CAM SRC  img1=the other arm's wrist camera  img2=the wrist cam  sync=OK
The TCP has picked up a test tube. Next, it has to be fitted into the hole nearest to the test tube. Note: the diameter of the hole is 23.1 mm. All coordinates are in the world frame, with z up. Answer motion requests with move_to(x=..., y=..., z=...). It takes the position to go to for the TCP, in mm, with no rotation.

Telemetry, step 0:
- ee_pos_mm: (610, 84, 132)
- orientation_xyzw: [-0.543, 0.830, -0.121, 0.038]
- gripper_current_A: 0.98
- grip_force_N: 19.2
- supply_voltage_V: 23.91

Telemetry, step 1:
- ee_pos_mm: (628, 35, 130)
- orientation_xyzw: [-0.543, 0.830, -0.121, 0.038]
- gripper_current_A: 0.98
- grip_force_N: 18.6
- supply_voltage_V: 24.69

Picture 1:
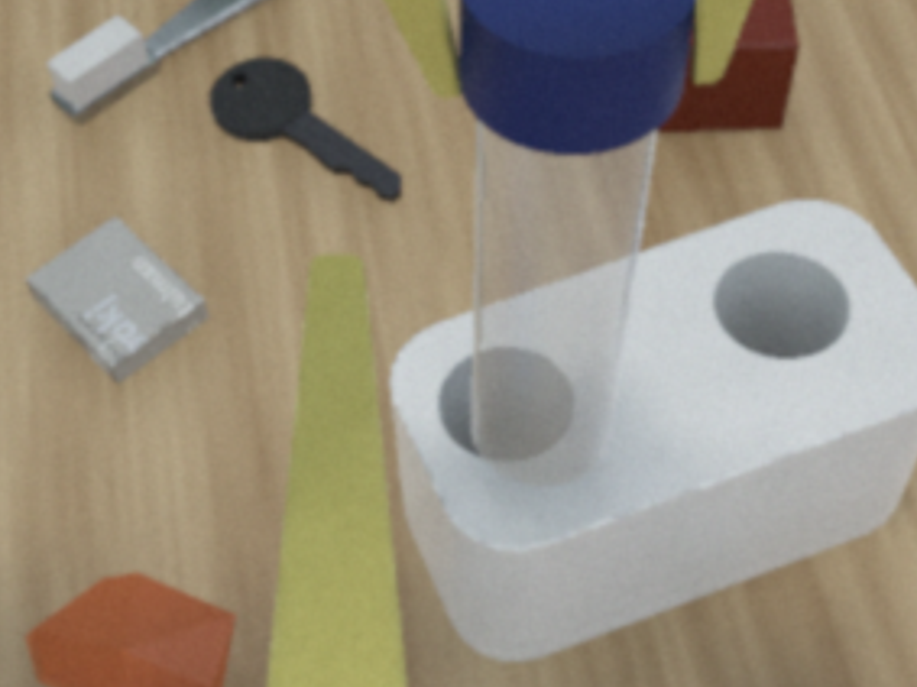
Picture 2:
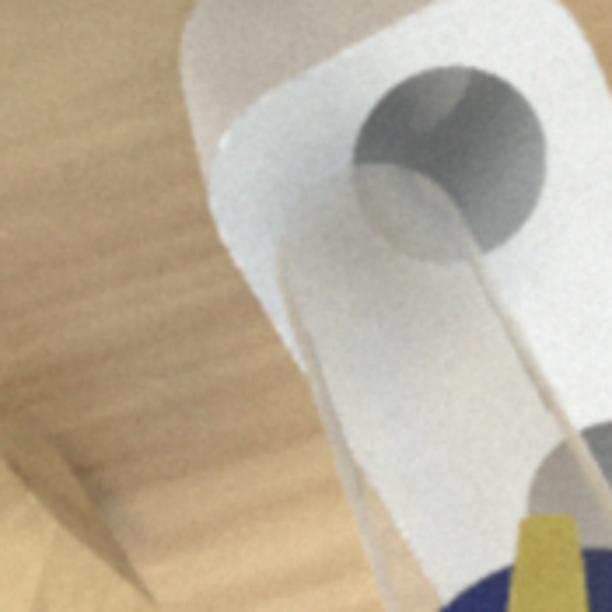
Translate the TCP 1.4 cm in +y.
move_to(x=628, y=49, z=130)
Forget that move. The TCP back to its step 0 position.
move_to(x=610, y=84, z=132)
